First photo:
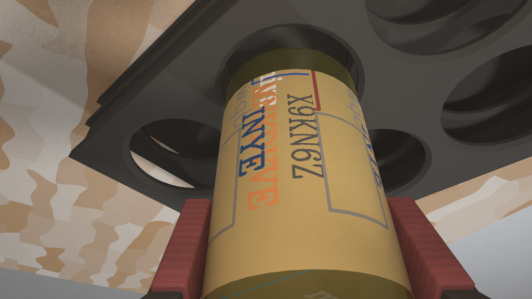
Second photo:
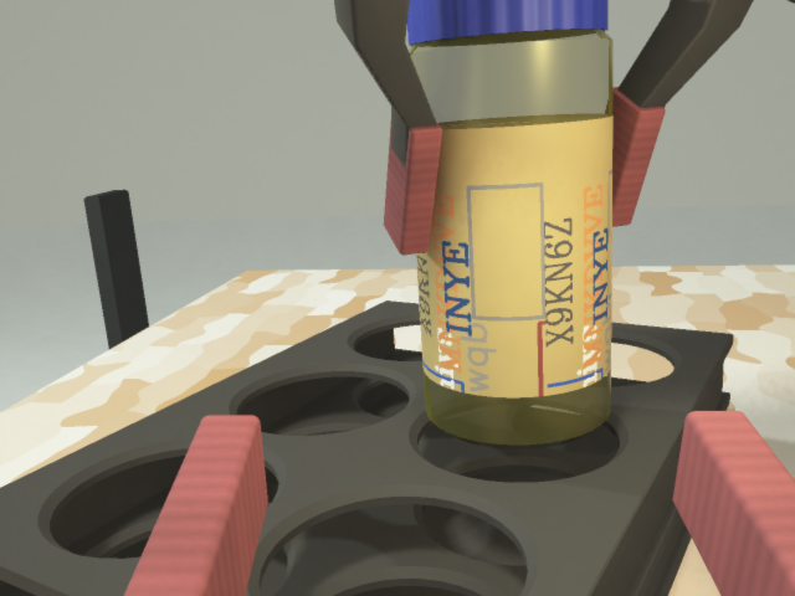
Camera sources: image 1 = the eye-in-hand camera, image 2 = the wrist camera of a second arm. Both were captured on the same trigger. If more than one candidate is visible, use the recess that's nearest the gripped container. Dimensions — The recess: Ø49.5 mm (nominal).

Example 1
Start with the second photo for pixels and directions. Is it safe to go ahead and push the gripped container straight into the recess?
Yes. It's lined up and straight, so slide it straight in.
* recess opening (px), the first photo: x=289, y=92
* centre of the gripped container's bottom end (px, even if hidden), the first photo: x=289, y=100
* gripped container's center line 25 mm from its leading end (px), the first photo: x=293, y=154
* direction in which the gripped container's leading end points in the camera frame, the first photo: [0.00, -0.74, 0.67]
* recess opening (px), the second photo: x=516, y=429
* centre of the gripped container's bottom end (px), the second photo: x=516, y=412
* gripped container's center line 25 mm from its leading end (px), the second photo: x=514, y=314
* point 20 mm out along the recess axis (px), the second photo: x=514, y=353
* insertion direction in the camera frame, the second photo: [0.06, 0.96, 0.26]
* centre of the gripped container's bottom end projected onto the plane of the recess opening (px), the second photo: x=517, y=430
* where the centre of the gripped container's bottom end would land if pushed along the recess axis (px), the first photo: x=289, y=91
